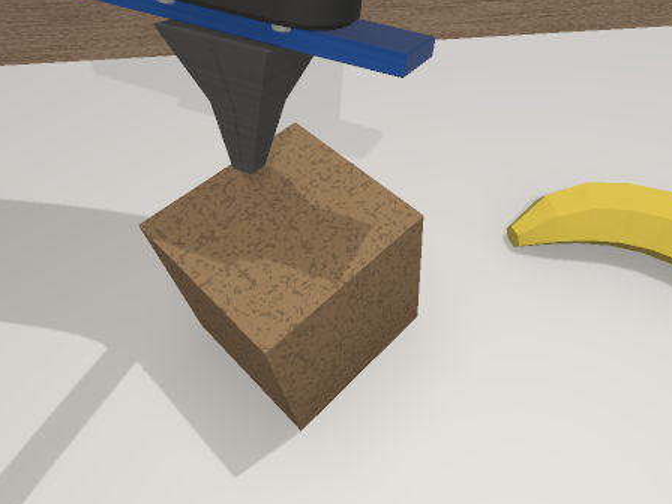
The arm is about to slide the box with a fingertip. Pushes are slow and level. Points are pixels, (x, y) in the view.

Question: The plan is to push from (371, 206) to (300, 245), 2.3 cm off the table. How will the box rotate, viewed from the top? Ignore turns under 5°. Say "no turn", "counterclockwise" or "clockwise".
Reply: counterclockwise
